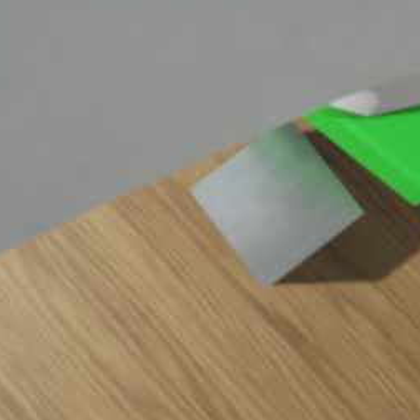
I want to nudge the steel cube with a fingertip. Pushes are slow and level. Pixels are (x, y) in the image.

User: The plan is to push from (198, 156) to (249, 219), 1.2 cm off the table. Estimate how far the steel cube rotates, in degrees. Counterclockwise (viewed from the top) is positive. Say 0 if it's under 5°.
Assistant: 31
